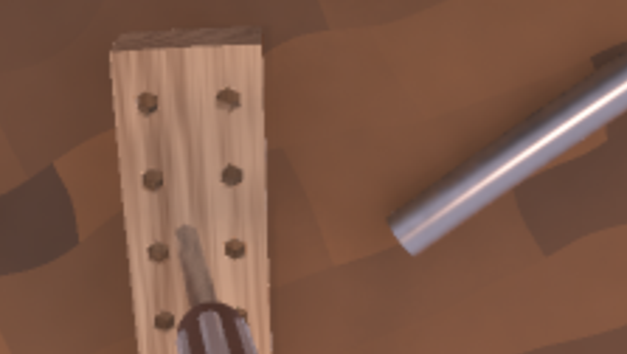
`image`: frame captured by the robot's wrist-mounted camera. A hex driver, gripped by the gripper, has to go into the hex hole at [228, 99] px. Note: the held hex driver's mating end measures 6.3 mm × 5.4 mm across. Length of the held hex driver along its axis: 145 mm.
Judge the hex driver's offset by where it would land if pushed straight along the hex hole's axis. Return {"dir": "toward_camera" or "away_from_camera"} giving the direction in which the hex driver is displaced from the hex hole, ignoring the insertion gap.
{"dir": "away_from_camera"}
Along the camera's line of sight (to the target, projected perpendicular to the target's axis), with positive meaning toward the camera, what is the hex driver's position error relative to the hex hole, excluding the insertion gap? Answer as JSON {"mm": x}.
{"mm": -33}
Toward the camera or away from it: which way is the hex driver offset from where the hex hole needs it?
Away
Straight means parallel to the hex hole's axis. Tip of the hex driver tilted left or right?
Left
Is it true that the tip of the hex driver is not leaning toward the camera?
Yes
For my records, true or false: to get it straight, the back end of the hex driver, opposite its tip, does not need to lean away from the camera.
False
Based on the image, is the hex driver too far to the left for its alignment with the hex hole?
Yes
